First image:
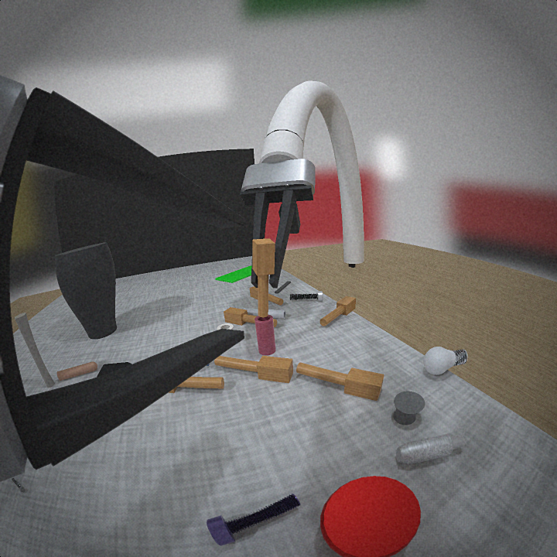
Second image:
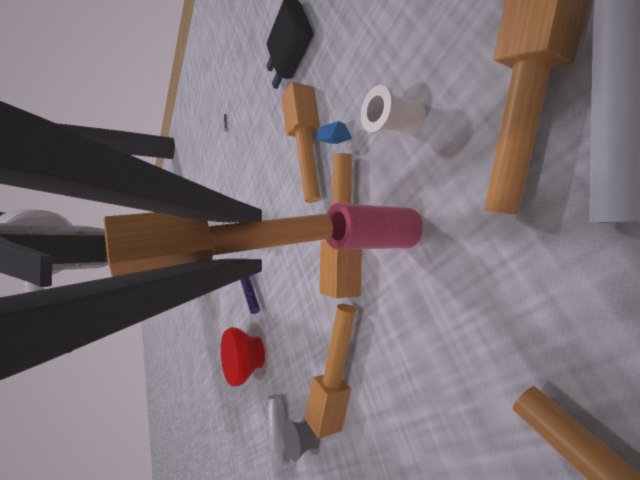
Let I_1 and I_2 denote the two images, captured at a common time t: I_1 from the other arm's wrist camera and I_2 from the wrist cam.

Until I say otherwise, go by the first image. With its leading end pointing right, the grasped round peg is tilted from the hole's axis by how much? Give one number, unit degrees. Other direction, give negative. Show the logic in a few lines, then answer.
Leading end at (263, 314)
50 mm back along its center line: (263, 273)
If it were straight, that would be at (258, 272)
The difference has a component of 4.2 px right
At about 0.95 px/mm, that's 4.2 / 0.95 = 4.4 mm
Its back end leans asin(4.4 / 50) = 5° that way, so its leading end points left
Final answer: -5
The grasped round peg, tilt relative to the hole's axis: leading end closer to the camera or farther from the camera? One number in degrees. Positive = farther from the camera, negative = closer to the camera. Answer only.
7
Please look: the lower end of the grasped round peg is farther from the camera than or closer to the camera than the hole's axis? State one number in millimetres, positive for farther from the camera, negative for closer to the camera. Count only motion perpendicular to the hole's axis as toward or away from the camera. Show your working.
The first image: leading end at (263, 314), hole at (263, 318)
The second image: leading end at (326, 226), hole at (336, 226)
Let g be the gap along the axis, d the offset away from the first image's camera, and s the offset to the right in the first image
s ≈ -0.2 mm
In the first image it looks 3.9 mm out along the axis: 0.9 g + 0.43 d = 3.9
In the second image it looks 4.3 mm out along the axis: 0.82 g - 0.53 d - 0.23 s = 4.3
Solving: g = 4.7 mm, d = -0.8 mm
Final answer: -0.8
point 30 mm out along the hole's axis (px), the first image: (261, 293)
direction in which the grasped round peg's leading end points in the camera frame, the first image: [-0.03, 0.92, 0.40]
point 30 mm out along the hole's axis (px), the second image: (276, 224)
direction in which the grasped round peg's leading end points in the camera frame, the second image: [0.89, -0.13, 0.44]
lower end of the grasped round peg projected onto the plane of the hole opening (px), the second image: (334, 226)
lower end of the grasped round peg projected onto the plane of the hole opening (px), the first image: (263, 318)
